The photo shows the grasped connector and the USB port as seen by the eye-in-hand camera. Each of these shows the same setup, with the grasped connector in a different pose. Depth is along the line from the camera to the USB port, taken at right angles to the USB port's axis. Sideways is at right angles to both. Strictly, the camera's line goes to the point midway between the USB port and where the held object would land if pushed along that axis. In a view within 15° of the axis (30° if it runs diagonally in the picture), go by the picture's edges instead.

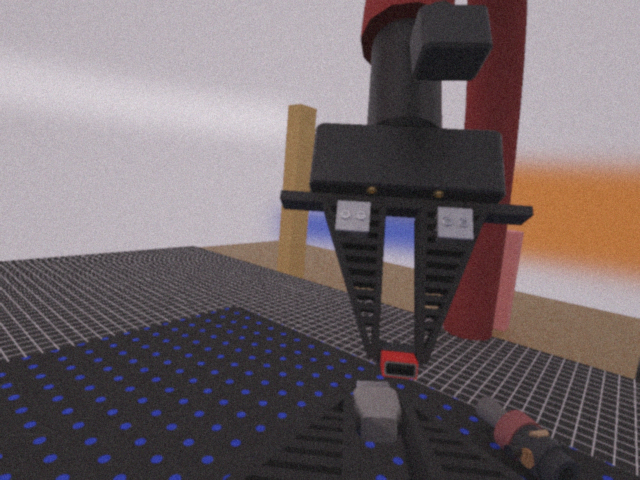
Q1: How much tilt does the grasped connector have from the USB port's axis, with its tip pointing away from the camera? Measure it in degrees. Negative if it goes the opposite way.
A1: -0.2
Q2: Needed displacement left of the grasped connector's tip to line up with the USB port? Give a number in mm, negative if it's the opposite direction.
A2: -12.5
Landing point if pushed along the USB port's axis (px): (369, 364)

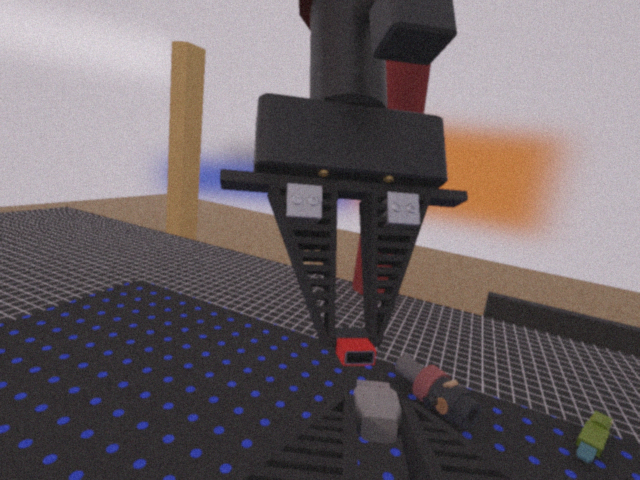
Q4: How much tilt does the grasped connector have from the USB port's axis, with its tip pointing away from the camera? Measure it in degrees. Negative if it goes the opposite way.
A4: 14.7
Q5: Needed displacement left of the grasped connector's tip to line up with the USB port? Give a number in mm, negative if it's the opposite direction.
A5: -2.2
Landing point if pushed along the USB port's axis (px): (352, 356)
